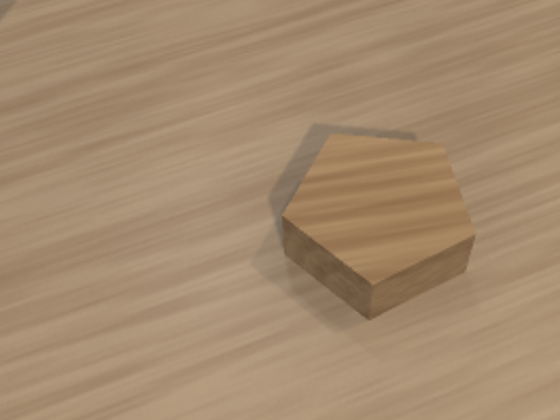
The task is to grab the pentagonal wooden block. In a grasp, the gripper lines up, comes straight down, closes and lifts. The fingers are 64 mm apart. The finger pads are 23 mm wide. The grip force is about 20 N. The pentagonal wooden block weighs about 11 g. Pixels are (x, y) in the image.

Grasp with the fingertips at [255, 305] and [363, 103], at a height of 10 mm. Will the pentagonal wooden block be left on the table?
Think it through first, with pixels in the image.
Way in: clear.
The fingers overlap it by 6 mm from their tips.
Width at the pads: 34 mm
Once gripped, the pads press on it about 20° from head-on.
Weight: about 11 g
Center of mass: [378, 219], 13 mm horizontally from the middle of where it's gripped
The pads can hold that.
Answer: No.
